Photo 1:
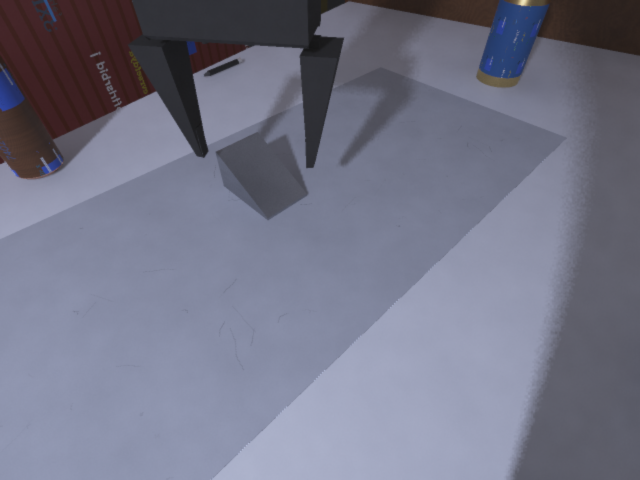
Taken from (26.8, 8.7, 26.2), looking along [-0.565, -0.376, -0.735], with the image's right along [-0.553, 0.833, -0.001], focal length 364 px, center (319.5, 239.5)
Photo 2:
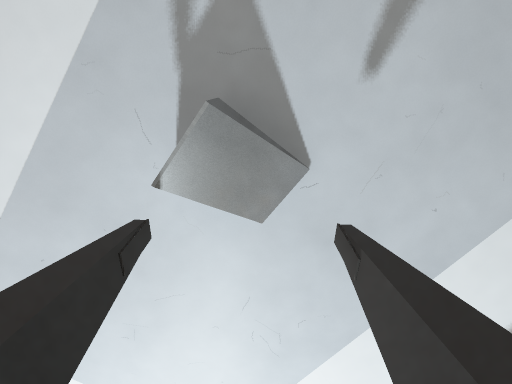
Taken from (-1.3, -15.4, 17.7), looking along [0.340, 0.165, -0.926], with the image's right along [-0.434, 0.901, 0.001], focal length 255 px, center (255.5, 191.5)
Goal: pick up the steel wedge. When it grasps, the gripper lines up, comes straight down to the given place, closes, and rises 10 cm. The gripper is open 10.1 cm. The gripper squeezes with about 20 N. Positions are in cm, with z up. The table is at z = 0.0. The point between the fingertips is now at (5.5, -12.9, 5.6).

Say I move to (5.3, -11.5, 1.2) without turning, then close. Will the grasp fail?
Yes

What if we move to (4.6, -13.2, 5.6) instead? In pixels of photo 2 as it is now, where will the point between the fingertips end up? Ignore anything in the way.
(245, 214)

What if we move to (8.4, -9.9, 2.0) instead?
(266, 251)
